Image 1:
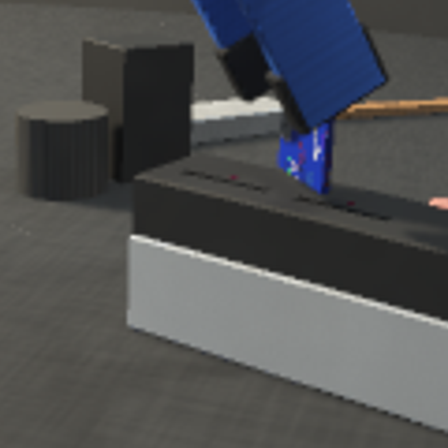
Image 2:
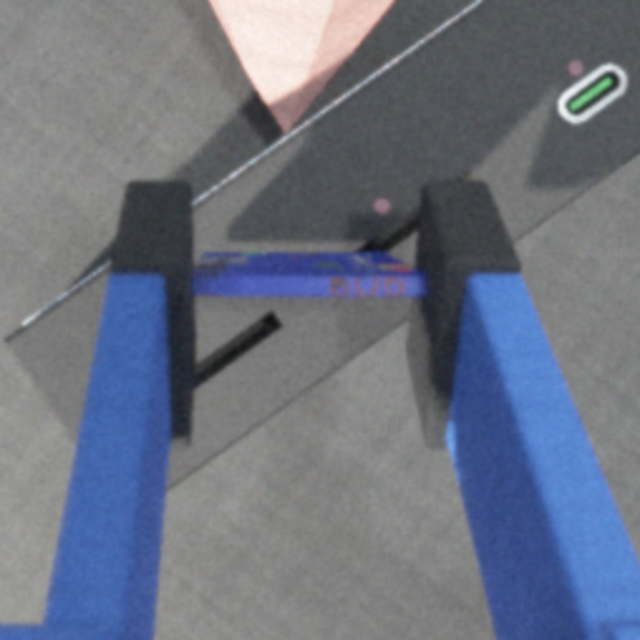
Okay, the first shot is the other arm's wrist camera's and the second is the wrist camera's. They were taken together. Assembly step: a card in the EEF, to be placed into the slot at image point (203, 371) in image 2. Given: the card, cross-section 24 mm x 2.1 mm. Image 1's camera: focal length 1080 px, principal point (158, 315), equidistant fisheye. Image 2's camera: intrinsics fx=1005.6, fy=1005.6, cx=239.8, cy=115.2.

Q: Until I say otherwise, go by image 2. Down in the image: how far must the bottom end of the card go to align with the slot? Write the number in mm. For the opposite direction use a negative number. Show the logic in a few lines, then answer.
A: Leading end at (295, 259), slot at (203, 371)
Gap along the axis ≈ 3.0 mm
Pushed straight in, it lands at (294, 258)
Its miss has a component of 113.3 px up in the image
Scale that way ≈ 7.47 px/mm
Offset = 113.3 / 7.47 = 15.2 mm
Answer: 15.2
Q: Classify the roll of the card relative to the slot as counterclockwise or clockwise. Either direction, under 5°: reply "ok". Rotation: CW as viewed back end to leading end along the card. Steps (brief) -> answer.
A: Across its leading end, its midline runs from (204, 259) to (385, 259)
Matched to the slot, that would run from (221, 312) to (368, 207)
So it's rolled about 35° clockwise
Answer: clockwise
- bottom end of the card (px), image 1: (302, 179)
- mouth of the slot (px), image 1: (224, 180)
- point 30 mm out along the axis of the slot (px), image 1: (230, 60)
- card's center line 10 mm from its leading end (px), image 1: (305, 139)
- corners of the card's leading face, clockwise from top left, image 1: (278, 166), (285, 165), (329, 194), (321, 194)
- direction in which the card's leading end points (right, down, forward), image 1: [-0.03, 0.92, 0.40]
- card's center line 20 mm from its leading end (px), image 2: (303, 274)
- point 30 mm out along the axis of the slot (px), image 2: (190, 426)
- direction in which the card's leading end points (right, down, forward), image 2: [0.01, 0.06, 1.00]
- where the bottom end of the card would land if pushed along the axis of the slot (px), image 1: (301, 191)
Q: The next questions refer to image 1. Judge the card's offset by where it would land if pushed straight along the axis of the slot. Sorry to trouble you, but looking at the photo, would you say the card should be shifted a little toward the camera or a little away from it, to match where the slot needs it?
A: away
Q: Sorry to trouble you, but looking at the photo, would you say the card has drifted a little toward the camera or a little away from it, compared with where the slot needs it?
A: toward
